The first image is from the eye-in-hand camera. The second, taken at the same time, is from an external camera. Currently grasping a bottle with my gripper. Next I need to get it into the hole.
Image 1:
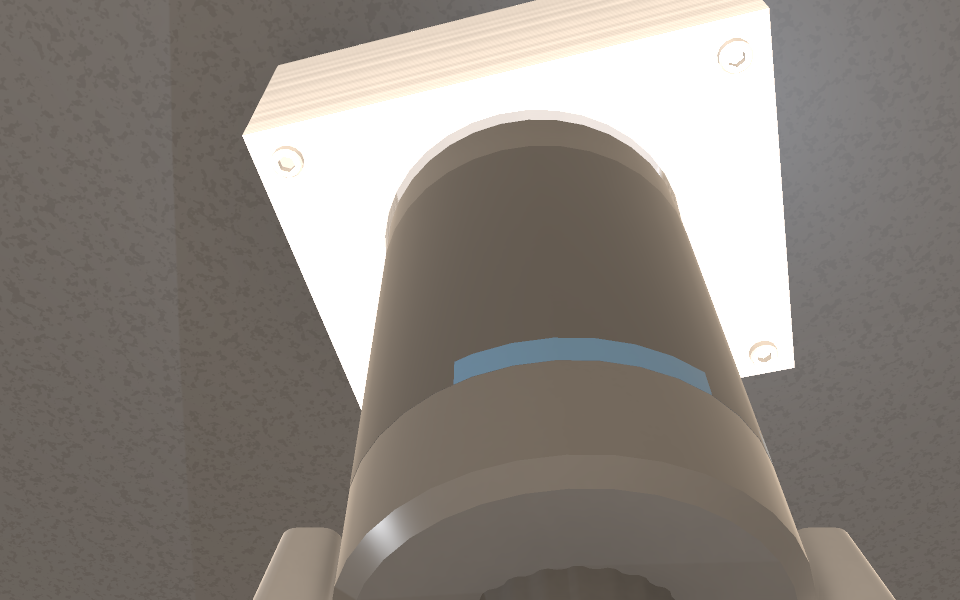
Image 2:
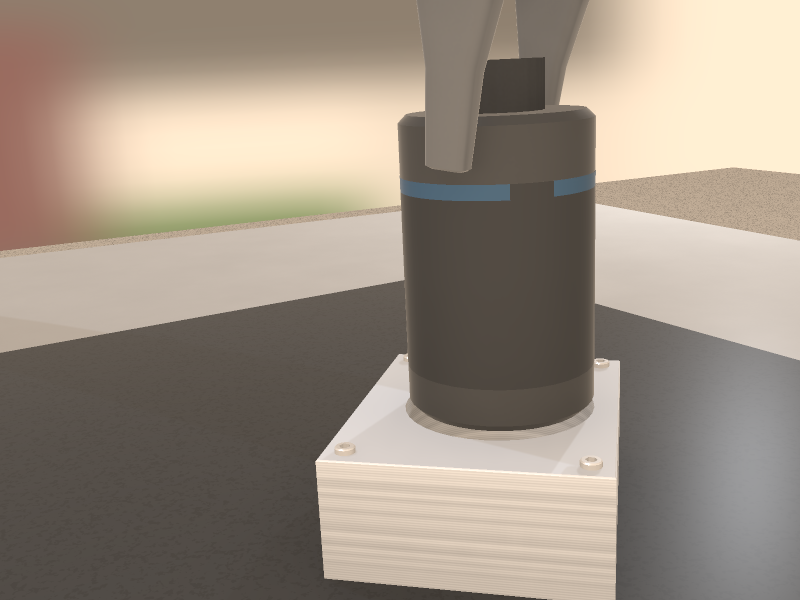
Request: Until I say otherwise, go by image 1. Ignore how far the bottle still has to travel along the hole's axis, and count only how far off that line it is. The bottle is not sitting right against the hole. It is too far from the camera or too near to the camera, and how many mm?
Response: Too near to the camera, by 0.6 mm.

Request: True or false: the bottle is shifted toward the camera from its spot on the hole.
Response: True

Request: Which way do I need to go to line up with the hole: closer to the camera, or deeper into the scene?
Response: Deeper into the scene.
